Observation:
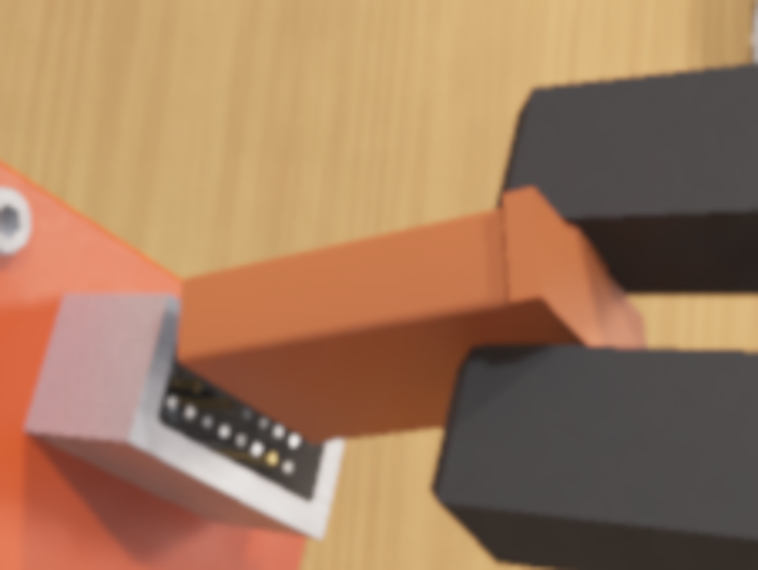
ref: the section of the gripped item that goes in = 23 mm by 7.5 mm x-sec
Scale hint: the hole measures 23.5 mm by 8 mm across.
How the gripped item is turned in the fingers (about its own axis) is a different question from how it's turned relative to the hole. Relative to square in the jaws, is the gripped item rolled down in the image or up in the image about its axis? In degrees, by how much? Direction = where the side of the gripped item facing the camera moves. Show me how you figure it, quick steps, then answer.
Across its leading end, its midline runs from [248, 407] to [251, 325]
Square in the fingers, that would run from [245, 404] to [254, 328]
So it's rolled about 8° down in the image
Answer: down, 8 degrees

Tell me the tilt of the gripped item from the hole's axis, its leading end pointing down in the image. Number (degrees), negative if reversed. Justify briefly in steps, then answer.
Leading end at [250, 365]
20 mm back along its center line: [481, 327]
If it were straight, that would be at [467, 374]
The difference has a component of 49.5 px up in the image
At about 13.3 px/mm, that's 49.5 / 13.3 = 3.7 mm
Its tail end leans asin(3.7 / 20) = 11° that way, so its leading end points down in the image
Answer: 11

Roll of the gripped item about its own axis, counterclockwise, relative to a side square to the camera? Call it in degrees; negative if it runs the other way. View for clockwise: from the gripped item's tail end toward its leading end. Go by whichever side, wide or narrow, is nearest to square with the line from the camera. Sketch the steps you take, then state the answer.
Across its leading end, its midline runs from [248, 407] to [251, 325]
Square to the camera, that would run from [258, 409] to [242, 322]
So it's rolled about 24° clockwise
Answer: -24

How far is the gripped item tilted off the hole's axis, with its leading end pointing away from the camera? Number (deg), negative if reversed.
-9

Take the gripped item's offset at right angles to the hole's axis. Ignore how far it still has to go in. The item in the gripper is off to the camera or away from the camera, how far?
To the camera, 2.7 mm.

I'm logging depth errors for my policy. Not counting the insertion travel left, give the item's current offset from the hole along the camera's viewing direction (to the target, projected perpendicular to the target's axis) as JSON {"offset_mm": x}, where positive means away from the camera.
{"offset_mm": -2.7}

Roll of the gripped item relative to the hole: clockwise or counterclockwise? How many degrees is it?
counterclockwise, 2 degrees

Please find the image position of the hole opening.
[249, 423]

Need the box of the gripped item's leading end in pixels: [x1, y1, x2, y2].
[174, 275, 313, 446]

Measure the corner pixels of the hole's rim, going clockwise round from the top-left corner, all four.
[179, 331], [331, 424], [312, 506], [155, 422]

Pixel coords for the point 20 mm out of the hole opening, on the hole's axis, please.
[461, 440]

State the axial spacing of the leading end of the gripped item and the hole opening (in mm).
1.8 mm

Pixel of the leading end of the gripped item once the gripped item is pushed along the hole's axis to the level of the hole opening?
[233, 365]
